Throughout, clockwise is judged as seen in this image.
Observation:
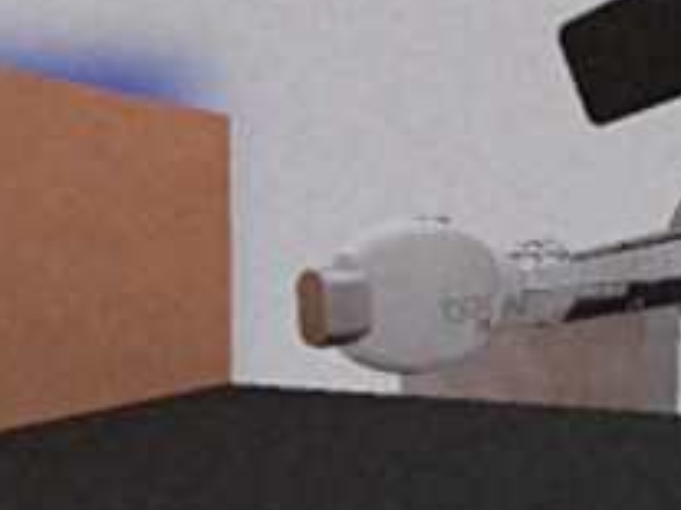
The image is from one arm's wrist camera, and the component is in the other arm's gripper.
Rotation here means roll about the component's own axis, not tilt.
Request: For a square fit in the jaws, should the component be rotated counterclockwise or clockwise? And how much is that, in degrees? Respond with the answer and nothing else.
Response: 11° counterclockwise
